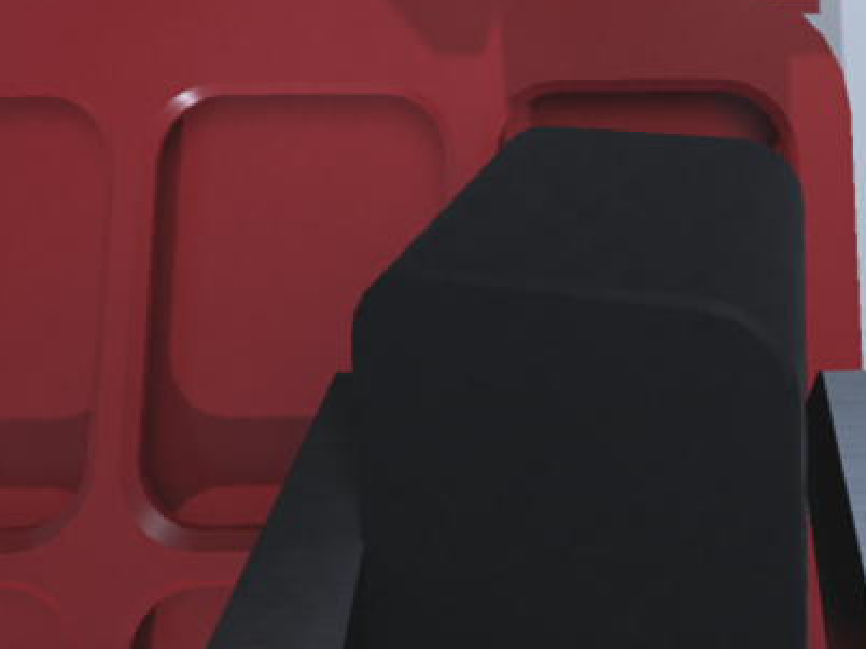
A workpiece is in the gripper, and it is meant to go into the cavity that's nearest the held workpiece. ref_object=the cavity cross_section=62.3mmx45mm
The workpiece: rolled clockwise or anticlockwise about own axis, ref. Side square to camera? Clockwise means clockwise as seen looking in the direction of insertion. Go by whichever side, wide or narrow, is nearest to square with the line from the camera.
Anticlockwise
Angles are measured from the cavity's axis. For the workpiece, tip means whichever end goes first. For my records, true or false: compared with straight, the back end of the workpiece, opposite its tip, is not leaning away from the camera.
False
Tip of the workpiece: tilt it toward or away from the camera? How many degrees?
Away, 10°
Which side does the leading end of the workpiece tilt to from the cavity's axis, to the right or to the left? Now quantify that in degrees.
Right, 15°
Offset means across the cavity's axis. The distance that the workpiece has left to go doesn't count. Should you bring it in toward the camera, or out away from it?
Out away from it
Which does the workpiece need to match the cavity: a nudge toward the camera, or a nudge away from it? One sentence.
It needs a nudge away from the camera.
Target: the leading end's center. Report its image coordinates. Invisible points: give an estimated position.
[647, 348]
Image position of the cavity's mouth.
[641, 305]
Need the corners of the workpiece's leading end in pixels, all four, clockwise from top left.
[499, 125], [798, 145], [802, 584], [511, 530]
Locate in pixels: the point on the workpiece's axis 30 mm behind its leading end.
[584, 547]
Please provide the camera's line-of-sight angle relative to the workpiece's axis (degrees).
35°
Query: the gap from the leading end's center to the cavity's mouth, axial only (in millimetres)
18.9 mm
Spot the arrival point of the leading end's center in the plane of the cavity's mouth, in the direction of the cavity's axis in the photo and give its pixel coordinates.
[641, 293]
